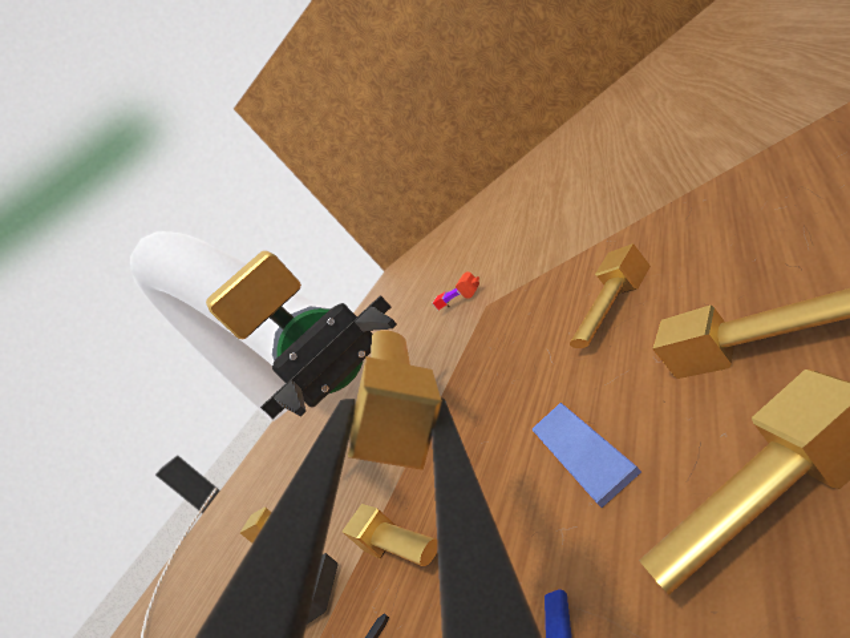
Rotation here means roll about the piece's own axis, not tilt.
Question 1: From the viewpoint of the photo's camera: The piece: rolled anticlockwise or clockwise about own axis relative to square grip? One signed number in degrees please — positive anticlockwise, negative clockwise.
-14
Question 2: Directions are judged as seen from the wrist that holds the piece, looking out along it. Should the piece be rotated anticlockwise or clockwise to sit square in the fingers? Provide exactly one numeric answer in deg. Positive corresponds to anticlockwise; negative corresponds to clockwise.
+14
